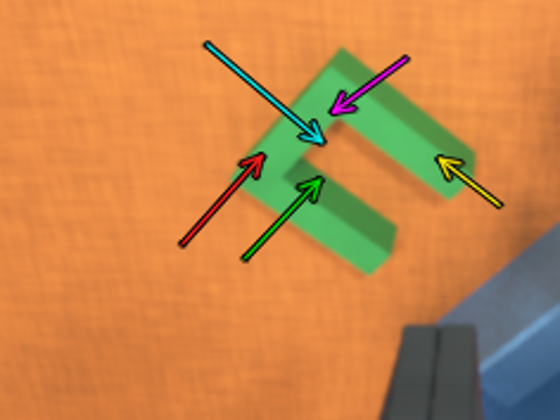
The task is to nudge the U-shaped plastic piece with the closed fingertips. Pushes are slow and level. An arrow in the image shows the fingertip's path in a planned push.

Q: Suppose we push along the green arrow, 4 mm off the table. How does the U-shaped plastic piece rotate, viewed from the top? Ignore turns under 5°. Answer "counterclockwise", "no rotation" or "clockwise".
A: no rotation
